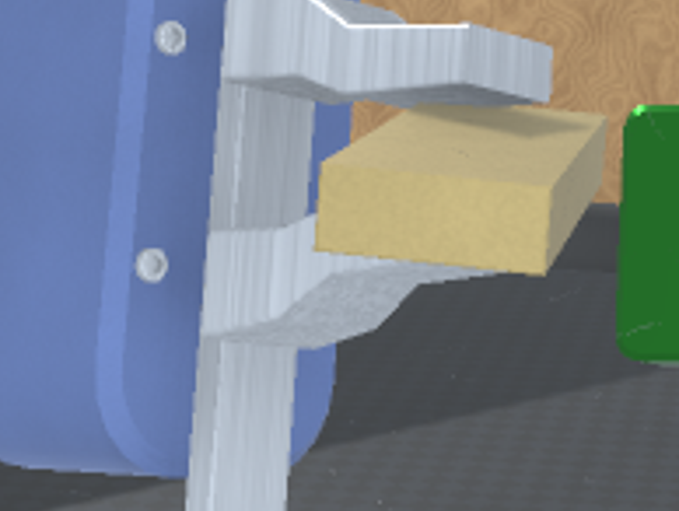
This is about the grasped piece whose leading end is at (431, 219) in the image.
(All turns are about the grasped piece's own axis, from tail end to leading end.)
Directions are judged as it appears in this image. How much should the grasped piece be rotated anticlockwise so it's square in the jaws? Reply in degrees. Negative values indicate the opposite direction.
4
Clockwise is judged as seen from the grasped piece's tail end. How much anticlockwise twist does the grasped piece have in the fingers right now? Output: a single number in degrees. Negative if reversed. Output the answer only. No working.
4
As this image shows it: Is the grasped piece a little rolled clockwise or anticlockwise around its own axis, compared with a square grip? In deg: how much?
4° clockwise
